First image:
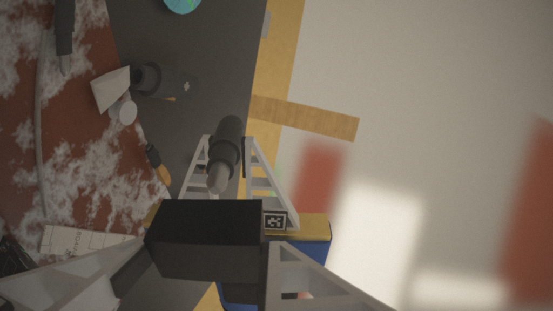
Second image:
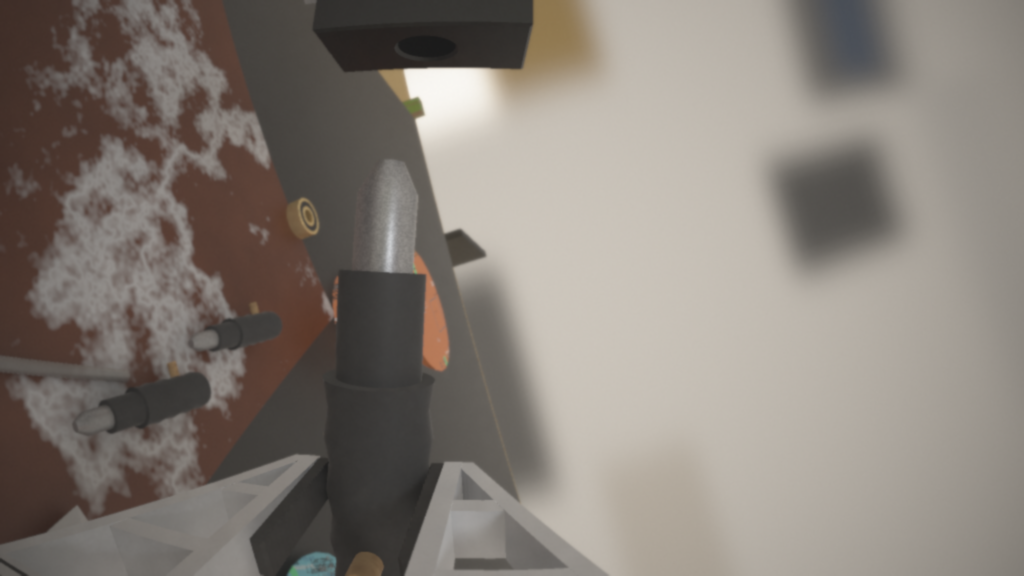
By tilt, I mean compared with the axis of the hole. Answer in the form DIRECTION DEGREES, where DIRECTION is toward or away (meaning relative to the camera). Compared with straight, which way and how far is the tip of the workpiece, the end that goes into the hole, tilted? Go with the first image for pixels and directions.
toward 3

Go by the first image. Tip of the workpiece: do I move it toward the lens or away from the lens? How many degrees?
Away from the lens, 3°

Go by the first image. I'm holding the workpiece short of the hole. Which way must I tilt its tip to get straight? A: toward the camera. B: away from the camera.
B

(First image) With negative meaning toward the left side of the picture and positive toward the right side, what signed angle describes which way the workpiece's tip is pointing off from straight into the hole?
+2°

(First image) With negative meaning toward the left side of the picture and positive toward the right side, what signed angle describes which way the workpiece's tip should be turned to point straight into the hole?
-2°

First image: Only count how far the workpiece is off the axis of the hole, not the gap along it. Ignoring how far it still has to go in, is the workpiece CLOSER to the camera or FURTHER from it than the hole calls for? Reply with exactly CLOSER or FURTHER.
FURTHER

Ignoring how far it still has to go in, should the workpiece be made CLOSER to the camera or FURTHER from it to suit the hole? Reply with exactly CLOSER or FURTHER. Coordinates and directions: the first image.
CLOSER

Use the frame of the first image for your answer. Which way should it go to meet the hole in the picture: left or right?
Right

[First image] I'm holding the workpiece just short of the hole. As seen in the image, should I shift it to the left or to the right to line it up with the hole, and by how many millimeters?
To the right, 3.0 mm

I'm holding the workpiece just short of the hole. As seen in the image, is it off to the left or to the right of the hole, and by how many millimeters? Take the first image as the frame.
To the left, 3.0 mm
